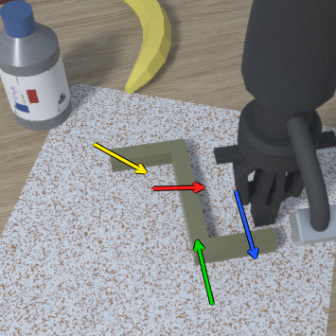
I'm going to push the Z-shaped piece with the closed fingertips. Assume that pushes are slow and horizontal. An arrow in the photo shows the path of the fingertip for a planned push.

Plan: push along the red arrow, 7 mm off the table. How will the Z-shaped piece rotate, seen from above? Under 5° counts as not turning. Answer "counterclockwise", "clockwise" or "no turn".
clockwise
